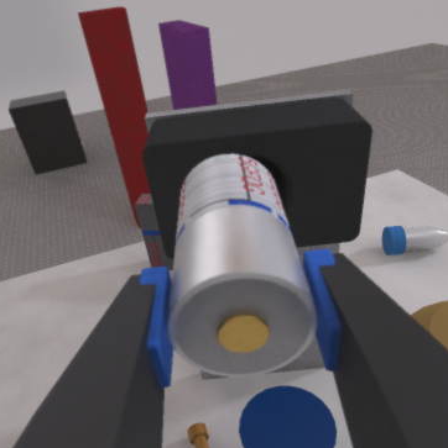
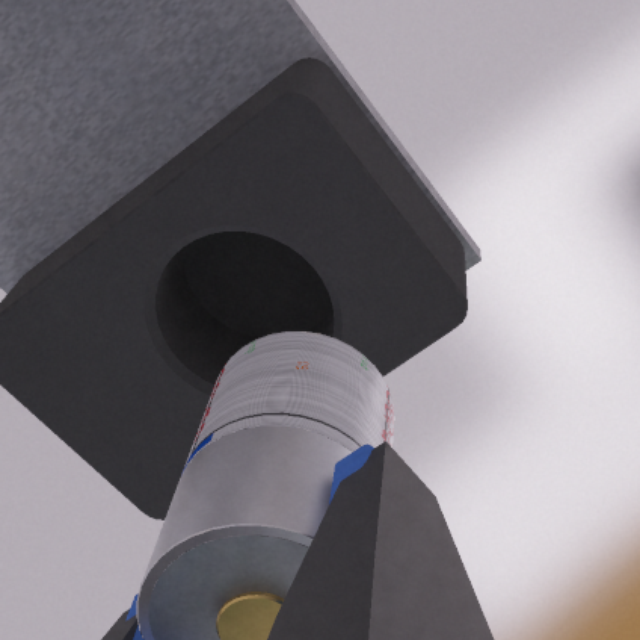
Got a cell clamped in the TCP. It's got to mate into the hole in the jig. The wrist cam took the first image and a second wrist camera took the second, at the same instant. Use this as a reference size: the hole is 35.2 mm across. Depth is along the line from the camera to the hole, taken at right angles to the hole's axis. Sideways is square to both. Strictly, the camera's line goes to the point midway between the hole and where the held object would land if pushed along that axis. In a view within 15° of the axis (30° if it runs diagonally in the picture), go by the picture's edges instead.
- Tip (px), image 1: (228, 200)
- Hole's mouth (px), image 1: (246, 197)
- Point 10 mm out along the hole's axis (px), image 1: (248, 209)
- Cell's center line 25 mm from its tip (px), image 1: (233, 240)
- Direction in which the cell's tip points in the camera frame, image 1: [-0.04, -0.60, 0.80]
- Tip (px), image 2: (304, 412)
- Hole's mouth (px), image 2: (244, 319)
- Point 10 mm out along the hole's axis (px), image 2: (236, 340)
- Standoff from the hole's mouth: 26.3 mm
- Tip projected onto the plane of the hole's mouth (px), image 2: (317, 351)
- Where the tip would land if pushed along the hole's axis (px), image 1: (225, 168)
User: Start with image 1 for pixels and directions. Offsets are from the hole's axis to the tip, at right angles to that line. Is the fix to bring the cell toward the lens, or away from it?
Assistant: Away from the lens, 14.1 mm.
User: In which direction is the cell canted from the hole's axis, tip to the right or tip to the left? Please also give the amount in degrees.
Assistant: 0°
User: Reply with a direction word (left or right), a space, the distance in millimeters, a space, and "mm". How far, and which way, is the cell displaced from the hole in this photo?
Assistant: left 6.5 mm
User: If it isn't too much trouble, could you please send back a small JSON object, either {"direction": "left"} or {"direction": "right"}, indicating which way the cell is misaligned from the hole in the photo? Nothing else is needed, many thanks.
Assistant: {"direction": "left"}
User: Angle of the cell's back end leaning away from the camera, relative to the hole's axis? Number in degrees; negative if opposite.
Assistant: 0
